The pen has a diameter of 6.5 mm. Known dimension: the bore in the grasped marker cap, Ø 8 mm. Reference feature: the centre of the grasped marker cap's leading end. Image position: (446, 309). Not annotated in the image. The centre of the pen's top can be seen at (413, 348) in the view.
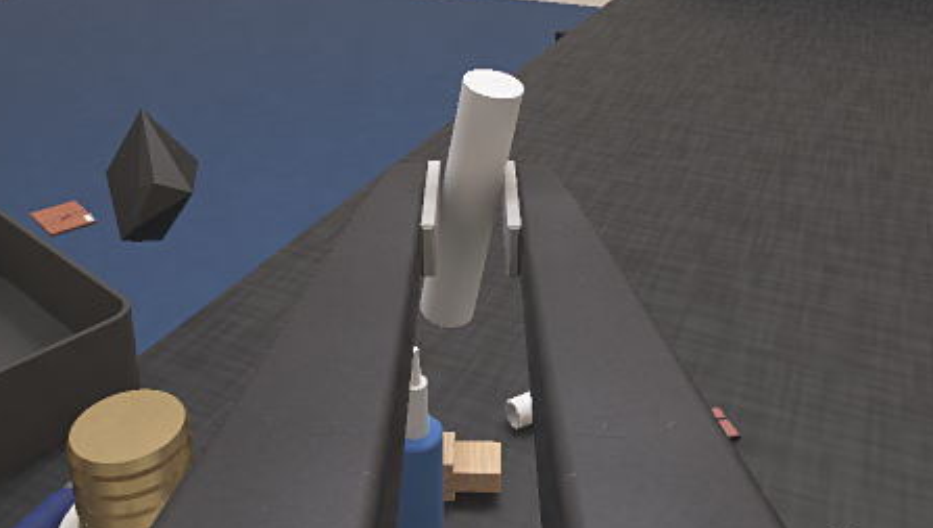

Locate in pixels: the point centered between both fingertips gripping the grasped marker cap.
(471, 182)
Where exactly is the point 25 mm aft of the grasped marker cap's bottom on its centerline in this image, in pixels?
(468, 204)
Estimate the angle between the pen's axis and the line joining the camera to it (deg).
55°
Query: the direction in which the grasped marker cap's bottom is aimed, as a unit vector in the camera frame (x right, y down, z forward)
[-0.17, 0.88, 0.44]
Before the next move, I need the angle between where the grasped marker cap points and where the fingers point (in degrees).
83°
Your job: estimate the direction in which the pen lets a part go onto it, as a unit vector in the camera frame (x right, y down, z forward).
[0.00, 0.95, 0.32]
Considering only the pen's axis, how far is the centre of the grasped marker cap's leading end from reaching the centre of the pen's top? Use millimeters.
23 mm
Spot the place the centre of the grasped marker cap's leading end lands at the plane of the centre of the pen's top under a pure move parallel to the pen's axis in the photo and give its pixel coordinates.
(446, 406)
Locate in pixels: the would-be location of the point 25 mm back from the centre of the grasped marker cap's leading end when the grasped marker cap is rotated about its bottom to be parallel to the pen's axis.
(446, 194)
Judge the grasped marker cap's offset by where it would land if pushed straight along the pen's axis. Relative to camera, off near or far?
Near
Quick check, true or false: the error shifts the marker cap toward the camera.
True
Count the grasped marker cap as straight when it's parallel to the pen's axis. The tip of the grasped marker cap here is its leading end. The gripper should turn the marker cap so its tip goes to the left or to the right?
So the tip goes to the right.
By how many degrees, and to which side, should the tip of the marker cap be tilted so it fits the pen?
9° to the right
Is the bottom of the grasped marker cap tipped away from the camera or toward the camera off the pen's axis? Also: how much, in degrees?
Away, 8°
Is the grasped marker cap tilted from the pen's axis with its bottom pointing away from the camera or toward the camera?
Away
